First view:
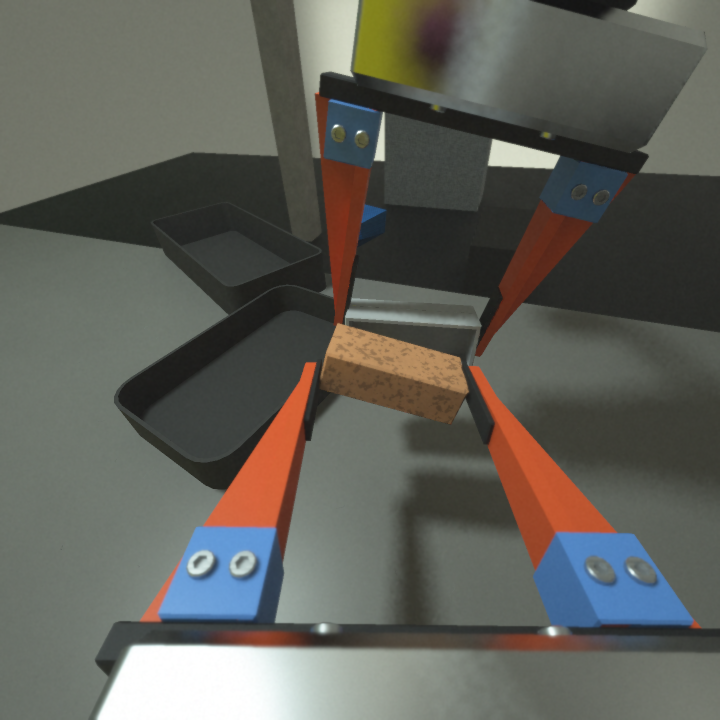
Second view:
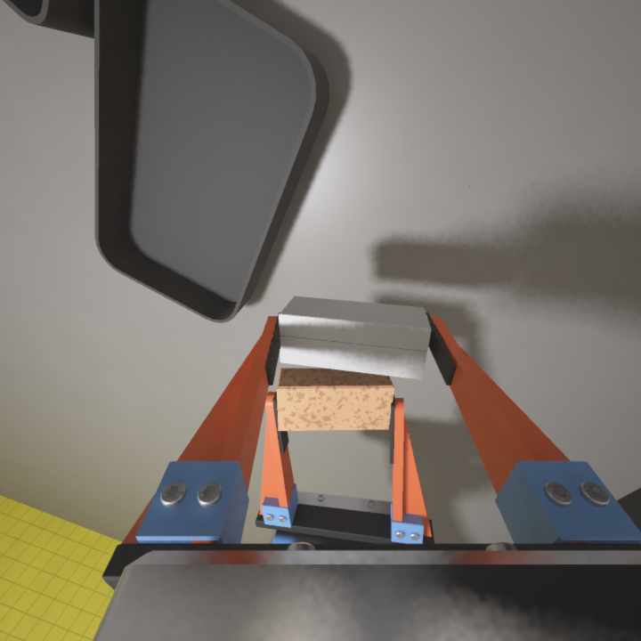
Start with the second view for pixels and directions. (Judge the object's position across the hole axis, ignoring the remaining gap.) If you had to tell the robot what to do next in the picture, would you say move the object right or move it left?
I'd say move it right.
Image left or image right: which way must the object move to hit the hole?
Image right
